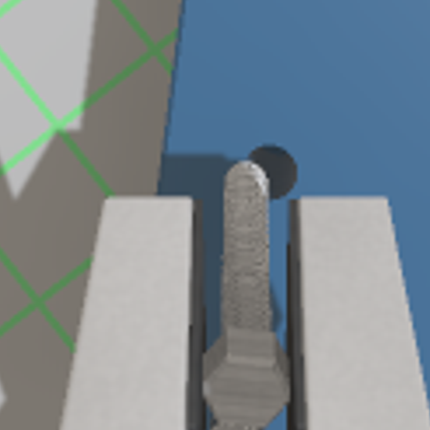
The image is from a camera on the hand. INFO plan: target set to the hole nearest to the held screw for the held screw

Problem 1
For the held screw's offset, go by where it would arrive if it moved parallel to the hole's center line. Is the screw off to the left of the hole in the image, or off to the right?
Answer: It's off to the left.

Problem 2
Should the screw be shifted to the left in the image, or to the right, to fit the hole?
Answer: It should be shifted to the right.

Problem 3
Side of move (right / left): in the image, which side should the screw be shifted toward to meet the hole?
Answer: Right

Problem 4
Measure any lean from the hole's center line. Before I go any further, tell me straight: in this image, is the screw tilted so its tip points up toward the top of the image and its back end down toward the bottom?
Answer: Yes

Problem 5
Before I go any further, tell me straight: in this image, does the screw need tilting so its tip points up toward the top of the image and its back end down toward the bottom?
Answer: No

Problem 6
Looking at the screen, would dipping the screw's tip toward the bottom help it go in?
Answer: Yes

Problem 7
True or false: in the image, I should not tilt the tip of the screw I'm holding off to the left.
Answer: True

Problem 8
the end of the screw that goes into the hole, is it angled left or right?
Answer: left
